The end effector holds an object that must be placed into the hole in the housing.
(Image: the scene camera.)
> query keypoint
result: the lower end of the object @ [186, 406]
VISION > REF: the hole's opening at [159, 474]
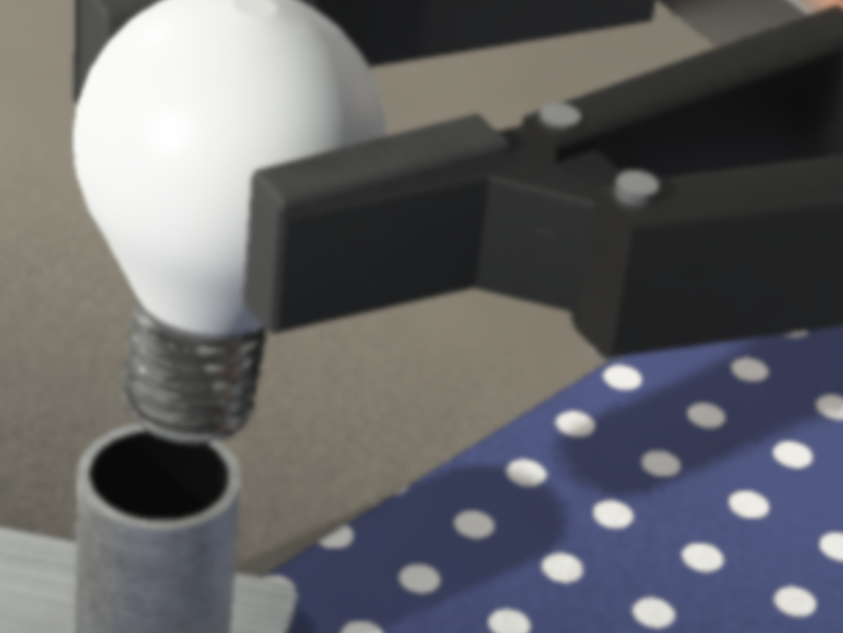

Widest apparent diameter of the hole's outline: 141 px
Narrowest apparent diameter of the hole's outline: 91 px
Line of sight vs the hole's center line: 50°
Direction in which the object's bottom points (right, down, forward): [-0.15, 0.83, 0.54]
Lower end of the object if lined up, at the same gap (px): [162, 415]
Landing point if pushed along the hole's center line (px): [183, 464]
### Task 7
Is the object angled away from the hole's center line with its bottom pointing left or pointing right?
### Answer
Left
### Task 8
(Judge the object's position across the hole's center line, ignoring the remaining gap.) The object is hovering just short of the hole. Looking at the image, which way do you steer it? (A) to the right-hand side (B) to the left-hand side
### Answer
B
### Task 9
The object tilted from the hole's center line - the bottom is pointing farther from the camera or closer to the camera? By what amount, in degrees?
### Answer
Closer, 3°
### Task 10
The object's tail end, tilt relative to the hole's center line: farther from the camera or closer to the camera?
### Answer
Farther
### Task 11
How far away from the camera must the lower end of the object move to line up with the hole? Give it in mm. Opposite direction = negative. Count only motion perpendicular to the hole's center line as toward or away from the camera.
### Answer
-2
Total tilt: 6°
